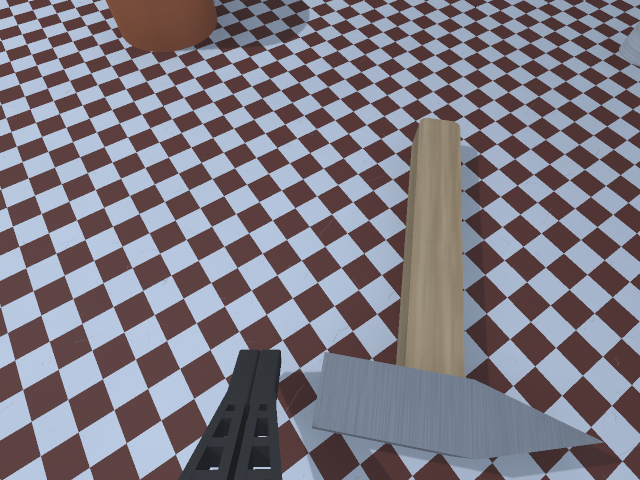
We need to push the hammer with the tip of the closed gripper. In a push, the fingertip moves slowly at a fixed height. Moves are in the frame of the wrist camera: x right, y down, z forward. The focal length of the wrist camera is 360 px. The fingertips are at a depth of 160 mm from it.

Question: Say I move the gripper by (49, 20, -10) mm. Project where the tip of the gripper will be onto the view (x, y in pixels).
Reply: (374, 413)

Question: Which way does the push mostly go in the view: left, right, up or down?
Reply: right

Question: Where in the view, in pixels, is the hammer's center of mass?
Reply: (421, 391)

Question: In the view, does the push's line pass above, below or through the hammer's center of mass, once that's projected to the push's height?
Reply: Below it

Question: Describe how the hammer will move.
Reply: It slides, and turns counterclockwise by about 20° (seen from above).
